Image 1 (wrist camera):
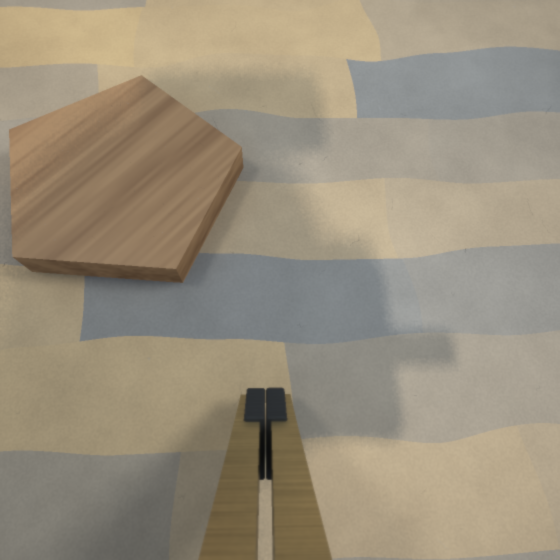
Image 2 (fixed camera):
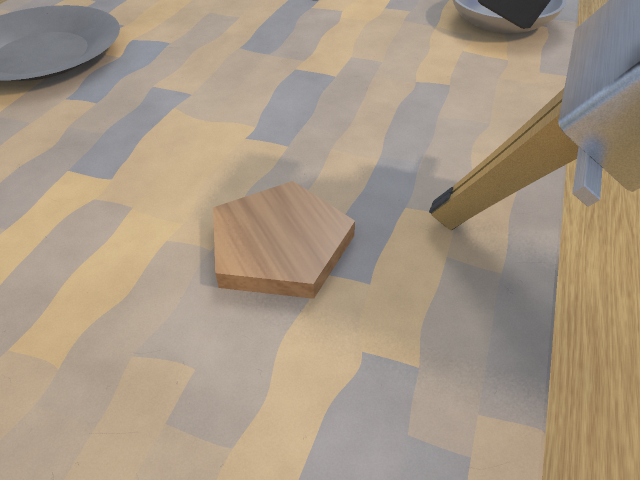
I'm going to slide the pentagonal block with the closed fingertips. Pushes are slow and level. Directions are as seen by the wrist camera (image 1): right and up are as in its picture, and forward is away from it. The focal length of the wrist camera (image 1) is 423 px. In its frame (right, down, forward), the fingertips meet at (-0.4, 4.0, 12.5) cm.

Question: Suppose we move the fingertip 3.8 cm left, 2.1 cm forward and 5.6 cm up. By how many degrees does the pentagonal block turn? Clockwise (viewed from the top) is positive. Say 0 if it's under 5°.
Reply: 0

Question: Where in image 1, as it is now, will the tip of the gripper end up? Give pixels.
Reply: (157, 235)

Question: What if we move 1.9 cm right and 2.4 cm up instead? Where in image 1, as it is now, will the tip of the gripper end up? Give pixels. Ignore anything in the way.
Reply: (328, 335)

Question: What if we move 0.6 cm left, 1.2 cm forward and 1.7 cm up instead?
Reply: (248, 352)
